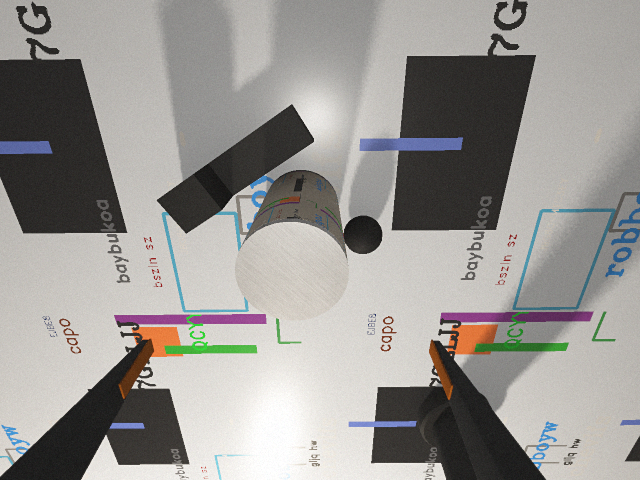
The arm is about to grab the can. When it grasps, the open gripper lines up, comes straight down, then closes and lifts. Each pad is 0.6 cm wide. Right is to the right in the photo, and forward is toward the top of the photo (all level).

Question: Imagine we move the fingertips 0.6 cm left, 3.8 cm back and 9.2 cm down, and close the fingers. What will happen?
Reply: It slips out of the fingers as they lift.

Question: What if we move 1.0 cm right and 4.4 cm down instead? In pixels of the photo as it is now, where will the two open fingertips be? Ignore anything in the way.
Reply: (212, 282) and (423, 283)

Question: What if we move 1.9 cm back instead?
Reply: (162, 381) and (423, 382)

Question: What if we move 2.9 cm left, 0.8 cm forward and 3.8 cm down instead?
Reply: (123, 275) and (346, 276)

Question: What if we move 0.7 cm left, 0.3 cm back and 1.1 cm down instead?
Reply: (149, 331) and (403, 332)
